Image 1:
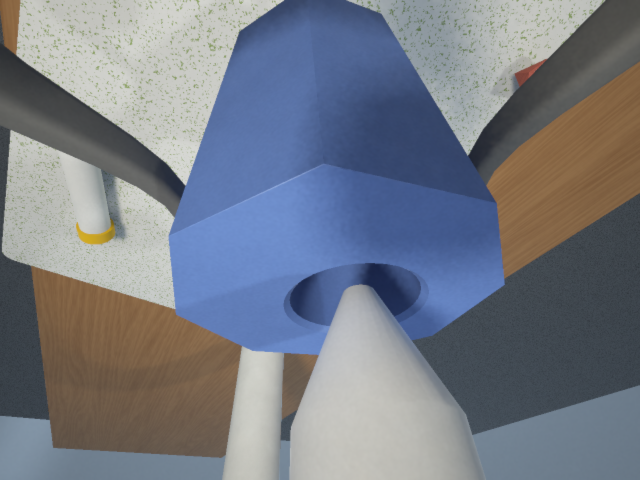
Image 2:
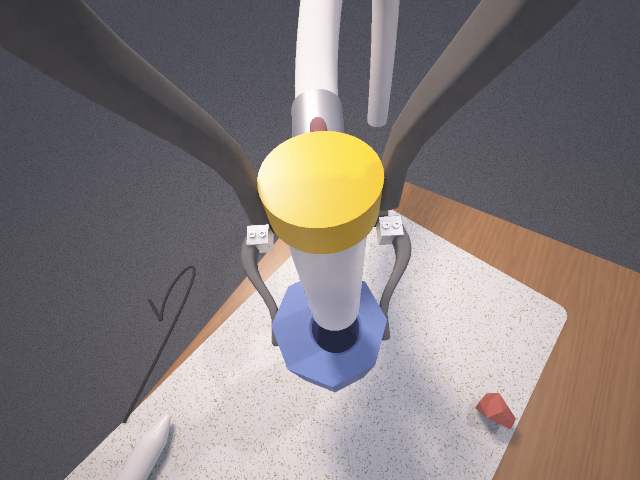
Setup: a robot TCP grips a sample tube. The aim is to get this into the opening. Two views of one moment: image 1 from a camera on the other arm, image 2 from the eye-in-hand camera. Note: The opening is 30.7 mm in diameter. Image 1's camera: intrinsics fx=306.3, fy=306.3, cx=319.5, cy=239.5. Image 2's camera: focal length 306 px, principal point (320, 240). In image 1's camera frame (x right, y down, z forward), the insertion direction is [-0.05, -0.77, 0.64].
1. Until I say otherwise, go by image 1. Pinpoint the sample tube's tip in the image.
(358, 293)

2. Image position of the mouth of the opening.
(355, 304)

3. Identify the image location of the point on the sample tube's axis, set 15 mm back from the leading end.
(368, 363)

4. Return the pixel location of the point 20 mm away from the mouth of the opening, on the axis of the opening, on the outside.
(368, 399)

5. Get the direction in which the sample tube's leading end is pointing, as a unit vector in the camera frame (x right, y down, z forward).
[-0.03, -0.74, 0.67]

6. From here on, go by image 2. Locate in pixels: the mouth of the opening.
(335, 327)

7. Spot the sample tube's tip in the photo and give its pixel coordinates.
(336, 318)

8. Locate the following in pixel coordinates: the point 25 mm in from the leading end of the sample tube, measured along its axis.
(334, 306)

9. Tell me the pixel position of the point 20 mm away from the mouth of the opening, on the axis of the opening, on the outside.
(335, 319)

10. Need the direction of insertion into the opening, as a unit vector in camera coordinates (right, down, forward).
[0.06, 0.47, 0.88]

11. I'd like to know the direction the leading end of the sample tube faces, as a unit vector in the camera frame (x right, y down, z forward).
[0.08, 0.50, 0.86]

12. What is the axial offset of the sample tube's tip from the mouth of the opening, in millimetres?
0.3

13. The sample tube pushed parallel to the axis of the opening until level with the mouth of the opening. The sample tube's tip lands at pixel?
(336, 318)

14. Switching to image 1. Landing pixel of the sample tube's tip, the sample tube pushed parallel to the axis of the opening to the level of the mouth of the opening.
(358, 292)

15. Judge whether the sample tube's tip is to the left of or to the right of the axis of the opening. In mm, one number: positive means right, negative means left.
+1.0

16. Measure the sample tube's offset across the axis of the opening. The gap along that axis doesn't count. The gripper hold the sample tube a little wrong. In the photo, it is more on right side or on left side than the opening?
Right side

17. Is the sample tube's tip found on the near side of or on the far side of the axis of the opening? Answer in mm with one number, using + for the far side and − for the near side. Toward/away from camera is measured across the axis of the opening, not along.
-5.6

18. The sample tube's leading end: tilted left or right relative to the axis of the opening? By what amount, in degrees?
1° right

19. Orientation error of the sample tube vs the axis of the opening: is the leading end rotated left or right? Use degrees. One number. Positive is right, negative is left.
+1

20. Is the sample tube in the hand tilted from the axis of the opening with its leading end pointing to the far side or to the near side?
far side

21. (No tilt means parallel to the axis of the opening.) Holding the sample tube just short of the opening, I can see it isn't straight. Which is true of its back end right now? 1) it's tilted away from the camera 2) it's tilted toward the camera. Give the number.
2

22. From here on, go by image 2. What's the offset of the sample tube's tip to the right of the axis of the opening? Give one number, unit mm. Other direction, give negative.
+0.4

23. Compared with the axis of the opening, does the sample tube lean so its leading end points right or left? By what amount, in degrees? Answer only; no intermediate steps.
1° right

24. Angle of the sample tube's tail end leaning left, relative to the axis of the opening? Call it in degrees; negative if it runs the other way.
+1
